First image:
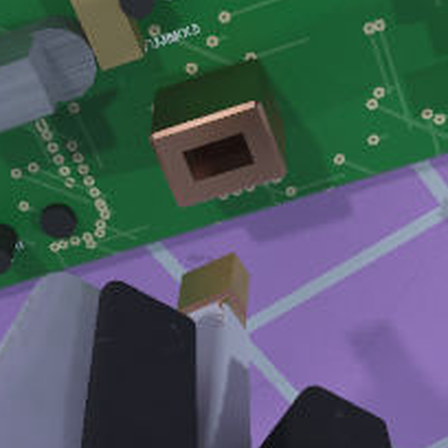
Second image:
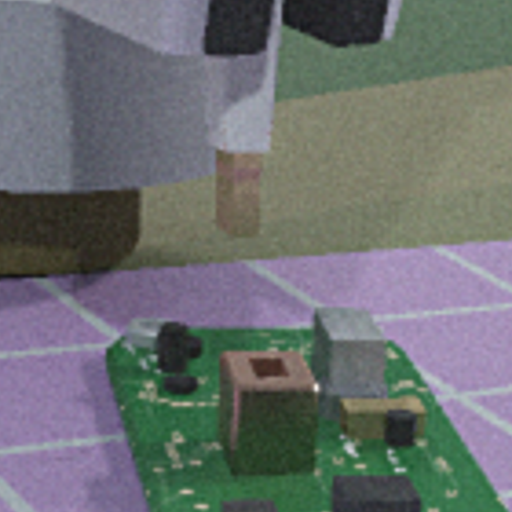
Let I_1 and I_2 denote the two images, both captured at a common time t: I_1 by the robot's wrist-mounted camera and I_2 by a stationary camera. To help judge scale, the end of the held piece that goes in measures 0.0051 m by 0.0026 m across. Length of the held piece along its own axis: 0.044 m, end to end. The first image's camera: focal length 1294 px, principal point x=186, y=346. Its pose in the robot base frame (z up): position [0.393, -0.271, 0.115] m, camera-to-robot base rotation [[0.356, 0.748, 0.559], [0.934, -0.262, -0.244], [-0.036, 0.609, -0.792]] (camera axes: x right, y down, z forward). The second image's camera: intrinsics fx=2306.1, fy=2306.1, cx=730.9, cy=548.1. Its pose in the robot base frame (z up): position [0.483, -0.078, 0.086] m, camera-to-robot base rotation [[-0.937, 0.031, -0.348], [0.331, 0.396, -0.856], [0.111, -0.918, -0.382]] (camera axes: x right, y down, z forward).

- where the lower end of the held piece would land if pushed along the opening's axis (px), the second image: x=232, y=363
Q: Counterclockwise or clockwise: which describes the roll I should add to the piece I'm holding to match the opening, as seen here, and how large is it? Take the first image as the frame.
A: Clockwise, 10.2°.
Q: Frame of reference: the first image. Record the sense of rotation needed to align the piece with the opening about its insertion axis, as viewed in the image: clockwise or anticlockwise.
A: clockwise
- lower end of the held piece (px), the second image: x=236, y=231
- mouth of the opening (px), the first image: x=218, y=157
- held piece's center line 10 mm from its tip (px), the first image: x=207, y=347
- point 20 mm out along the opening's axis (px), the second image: x=276, y=166
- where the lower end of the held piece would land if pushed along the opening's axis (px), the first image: x=218, y=191
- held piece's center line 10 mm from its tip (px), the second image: x=239, y=126
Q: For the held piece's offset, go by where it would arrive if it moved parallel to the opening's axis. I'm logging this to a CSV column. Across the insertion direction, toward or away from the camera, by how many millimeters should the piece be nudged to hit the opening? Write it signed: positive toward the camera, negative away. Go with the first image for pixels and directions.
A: 4
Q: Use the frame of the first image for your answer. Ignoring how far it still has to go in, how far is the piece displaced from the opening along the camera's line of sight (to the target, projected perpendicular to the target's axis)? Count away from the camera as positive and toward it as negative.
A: +4 mm
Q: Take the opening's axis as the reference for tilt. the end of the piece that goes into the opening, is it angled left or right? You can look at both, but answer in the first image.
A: right
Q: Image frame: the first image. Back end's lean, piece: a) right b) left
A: b
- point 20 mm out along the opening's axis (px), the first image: x=213, y=284
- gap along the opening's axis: 13 mm
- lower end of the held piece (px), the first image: x=216, y=273
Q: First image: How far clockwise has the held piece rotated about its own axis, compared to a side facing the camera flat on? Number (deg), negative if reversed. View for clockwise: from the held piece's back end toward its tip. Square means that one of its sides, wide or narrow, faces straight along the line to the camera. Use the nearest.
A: -36.0
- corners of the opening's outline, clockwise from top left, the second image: x=247, y=358, x=281, y=357, x=291, y=377, x=256, y=377
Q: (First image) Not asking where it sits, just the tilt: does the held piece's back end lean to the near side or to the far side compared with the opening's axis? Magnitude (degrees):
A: far side, 0.8°
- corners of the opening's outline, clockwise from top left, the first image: x=181, y=152, x=242, y=132, x=254, y=163, x=194, y=182
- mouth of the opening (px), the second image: x=269, y=367
